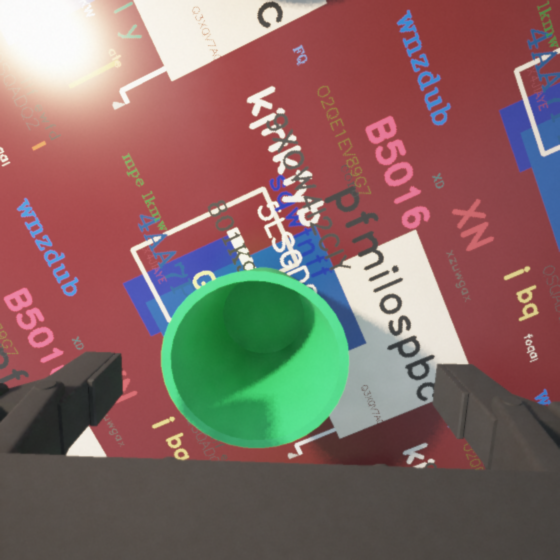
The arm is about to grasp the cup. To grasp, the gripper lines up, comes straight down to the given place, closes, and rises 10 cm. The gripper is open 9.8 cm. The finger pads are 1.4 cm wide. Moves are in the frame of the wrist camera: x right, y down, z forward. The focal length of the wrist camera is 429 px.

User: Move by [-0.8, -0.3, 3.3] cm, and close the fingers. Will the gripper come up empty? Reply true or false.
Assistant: false

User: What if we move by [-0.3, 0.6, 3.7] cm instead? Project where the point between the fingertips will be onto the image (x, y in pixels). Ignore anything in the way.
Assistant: [271, 371]

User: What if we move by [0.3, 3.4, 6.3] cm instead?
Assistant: [284, 420]
